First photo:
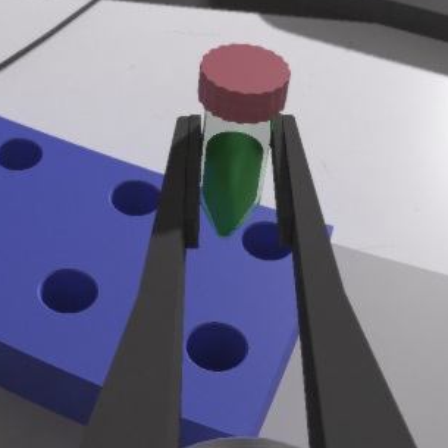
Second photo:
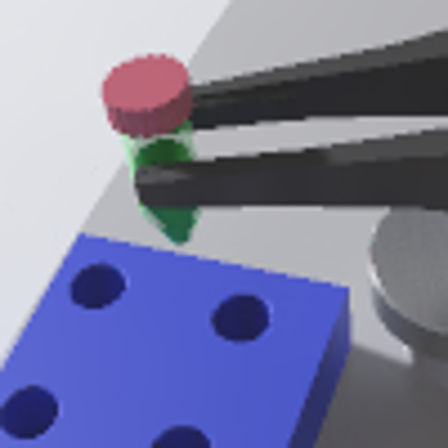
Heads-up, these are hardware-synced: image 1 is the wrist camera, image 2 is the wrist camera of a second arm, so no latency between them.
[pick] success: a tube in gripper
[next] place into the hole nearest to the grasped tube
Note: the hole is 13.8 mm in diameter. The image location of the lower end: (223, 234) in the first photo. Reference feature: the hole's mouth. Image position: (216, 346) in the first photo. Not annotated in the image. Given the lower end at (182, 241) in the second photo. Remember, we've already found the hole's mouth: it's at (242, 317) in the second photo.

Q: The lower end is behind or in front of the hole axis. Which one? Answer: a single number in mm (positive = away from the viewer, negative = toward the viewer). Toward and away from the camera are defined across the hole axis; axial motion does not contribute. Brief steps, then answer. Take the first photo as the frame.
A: The first photo: lower end at (223, 234), hole at (216, 346)
The second photo: lower end at (182, 241), hole at (242, 317)
Let g be the gap along the axis, d the offset away from the first photo's camera, and s the offset to the right in the first photo
s ≈ -1.5 mm
In the first photo it looks 24.2 mm out along the axis: 0.59 g + 0.81 d + 0.01 s = 24.2
In the second photo it looks -9.4 mm across the axis (right is positive): -0.97 d + 0.24 s = -9.4
Solving: g = 28.2 mm, d = 9.3 mm
Final answer: 9.3
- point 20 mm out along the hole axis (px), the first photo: (223, 292)
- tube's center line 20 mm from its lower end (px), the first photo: (232, 165)
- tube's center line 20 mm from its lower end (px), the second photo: (165, 173)
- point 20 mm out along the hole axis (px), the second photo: (231, 260)
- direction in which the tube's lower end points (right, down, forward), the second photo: [0.04, 0.62, 0.78]
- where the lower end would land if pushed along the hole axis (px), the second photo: (202, 322)
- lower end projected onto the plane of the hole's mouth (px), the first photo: (213, 315)
